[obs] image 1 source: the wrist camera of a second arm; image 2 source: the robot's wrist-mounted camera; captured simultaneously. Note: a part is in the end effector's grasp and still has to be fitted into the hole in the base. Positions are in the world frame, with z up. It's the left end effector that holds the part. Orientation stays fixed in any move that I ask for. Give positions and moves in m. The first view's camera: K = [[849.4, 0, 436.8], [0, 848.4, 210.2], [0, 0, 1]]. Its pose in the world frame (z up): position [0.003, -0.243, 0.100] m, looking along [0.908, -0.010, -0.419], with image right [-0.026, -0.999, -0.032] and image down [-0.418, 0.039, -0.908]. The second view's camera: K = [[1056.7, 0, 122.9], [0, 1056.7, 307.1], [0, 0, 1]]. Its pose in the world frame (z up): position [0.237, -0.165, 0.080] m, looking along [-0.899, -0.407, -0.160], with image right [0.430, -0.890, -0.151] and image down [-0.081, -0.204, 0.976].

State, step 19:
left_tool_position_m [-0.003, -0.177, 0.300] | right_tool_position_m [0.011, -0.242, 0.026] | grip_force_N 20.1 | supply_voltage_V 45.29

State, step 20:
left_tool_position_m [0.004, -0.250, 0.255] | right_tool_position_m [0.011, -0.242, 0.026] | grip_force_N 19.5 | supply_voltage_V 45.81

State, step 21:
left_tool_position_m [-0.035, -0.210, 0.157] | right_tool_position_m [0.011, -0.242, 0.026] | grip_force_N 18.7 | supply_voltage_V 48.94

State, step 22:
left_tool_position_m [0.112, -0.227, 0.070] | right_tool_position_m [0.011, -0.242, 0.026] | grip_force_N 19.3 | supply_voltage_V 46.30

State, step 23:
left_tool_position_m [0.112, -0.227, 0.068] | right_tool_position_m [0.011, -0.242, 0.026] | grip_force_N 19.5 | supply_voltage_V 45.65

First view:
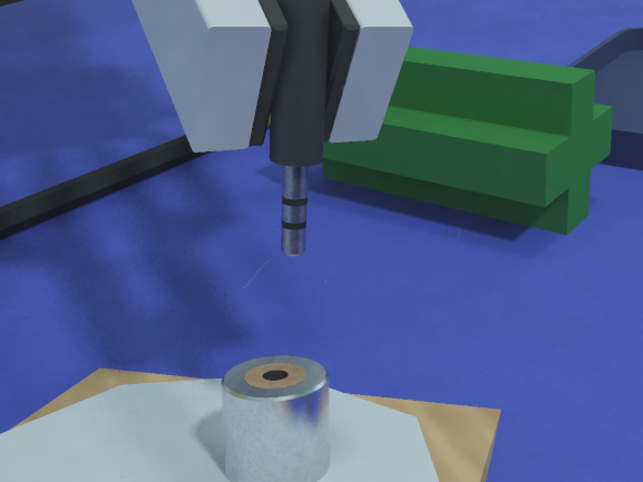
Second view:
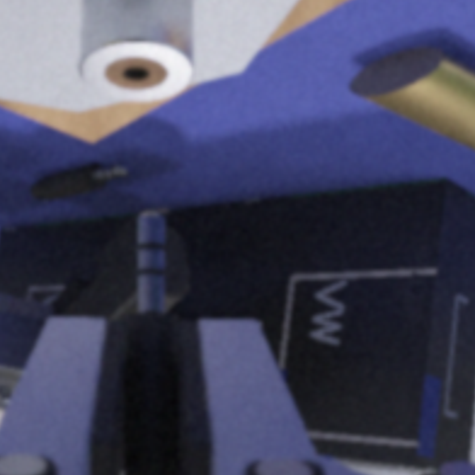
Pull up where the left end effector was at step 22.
[0.112, -0.227, 0.070]

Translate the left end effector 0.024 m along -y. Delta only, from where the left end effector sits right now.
[0.000, -0.024, 0.000]

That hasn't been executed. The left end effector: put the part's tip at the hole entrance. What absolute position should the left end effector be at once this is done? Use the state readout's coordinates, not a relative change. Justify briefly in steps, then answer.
Now at [0.112, -0.227, 0.068]
Move by [-0.002, 0.004, -0.019]
x: 0.112 - 0.002 = 0.110
y: -0.227 + 0.004 = -0.223
z: 0.068 - 0.019 = 0.049
=> [0.110, -0.223, 0.049]
